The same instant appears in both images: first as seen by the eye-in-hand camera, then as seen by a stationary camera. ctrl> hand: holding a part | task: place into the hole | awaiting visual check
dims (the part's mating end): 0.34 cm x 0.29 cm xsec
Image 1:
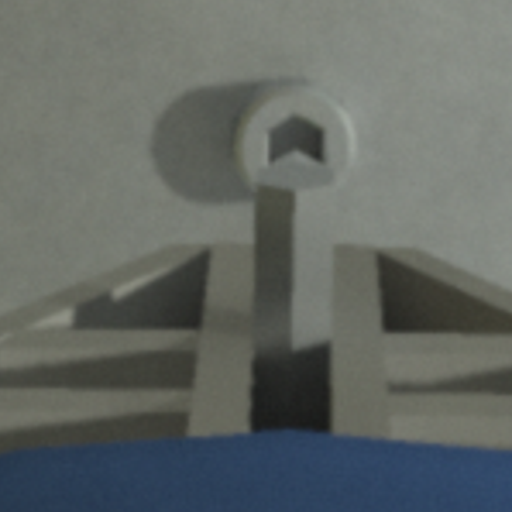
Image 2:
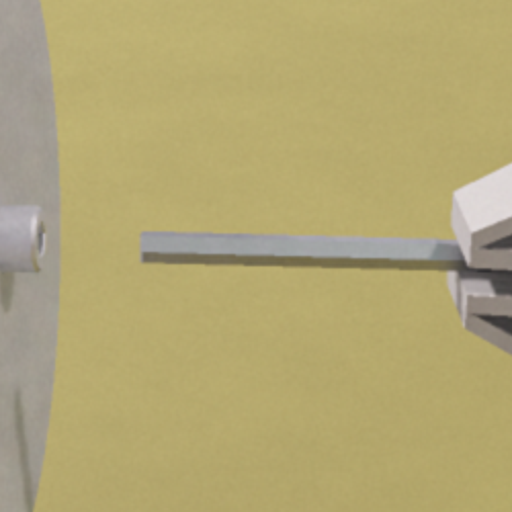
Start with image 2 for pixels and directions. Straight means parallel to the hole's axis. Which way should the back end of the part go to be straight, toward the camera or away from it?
Toward the camera, by 10.4°.

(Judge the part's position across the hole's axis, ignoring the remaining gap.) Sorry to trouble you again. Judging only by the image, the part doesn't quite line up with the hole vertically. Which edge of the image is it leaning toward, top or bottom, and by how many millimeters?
Bottom, 0.7 mm

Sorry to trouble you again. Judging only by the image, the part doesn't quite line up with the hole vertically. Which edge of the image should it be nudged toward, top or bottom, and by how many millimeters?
Top, 0.7 mm
